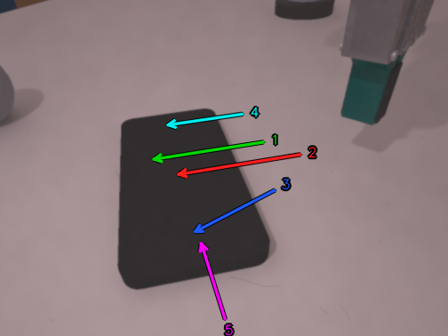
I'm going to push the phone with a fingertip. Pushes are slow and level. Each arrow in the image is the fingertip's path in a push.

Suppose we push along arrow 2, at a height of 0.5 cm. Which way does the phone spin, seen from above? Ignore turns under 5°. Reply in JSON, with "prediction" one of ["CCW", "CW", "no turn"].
{"prediction": "no turn"}
